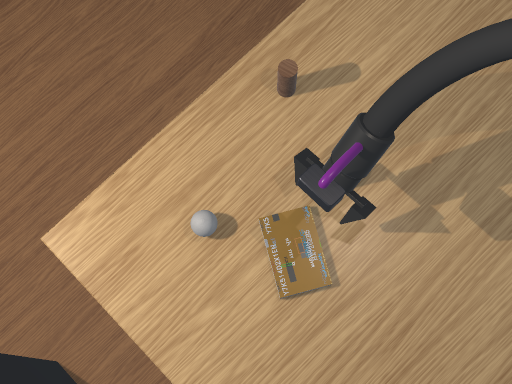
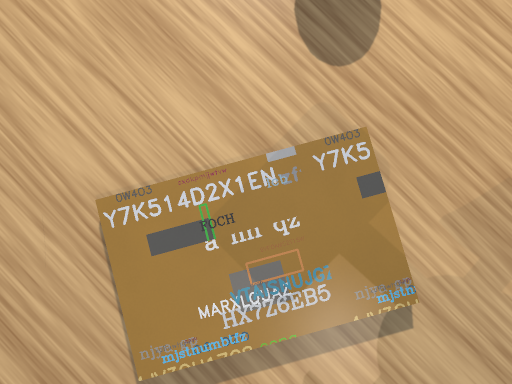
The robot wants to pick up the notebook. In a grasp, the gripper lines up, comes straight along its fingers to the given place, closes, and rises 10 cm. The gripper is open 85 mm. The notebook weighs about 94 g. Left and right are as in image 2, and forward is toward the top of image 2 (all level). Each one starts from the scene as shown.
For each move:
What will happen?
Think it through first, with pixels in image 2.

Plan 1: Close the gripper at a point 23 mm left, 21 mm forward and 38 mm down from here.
Open fingertips: (291, 359) and (416, 215)
Their height above the table: 12 mm
Way in: clear.
The fingers overlap it by 6 mm from their tips.
They meet a corner or a slope.
That's too steep for friction to hold.
Answer: It slips out of the fingers as they lift.

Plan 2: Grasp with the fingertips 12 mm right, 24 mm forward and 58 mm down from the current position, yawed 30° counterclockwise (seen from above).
Open fingertips: (402, 362) and (433, 190)
Their height above the table: -9 mm
Way in: a finger hits the table at (443, 383).
Answer: A finger hits the table on the way in.
